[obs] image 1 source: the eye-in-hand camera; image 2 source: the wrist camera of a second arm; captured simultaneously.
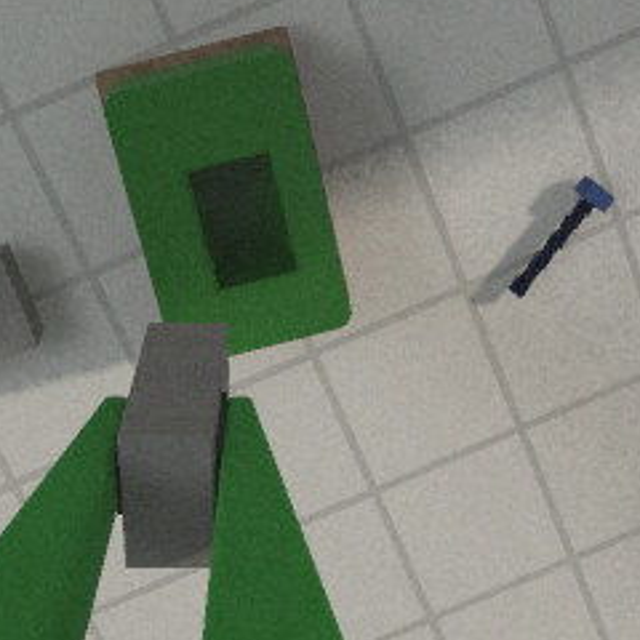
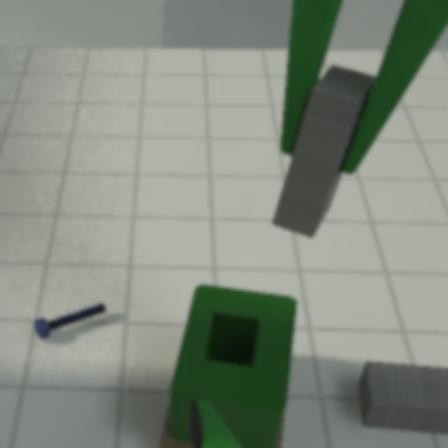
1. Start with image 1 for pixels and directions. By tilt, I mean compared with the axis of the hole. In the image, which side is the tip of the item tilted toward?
Right
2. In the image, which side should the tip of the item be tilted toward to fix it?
Left
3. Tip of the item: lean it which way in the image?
Left
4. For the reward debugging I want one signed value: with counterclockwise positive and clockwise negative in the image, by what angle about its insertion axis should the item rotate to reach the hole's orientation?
13°
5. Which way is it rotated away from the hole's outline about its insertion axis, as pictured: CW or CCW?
CW
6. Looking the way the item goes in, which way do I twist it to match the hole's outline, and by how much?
Counterclockwise, 13°
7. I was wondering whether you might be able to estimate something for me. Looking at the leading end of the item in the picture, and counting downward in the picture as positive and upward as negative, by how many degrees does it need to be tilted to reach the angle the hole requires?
+6°
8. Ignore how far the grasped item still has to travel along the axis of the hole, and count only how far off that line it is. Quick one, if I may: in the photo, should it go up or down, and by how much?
Up, 16 mm
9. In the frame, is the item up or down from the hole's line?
It's down from the line in the frame.
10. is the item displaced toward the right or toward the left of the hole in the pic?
toward the left
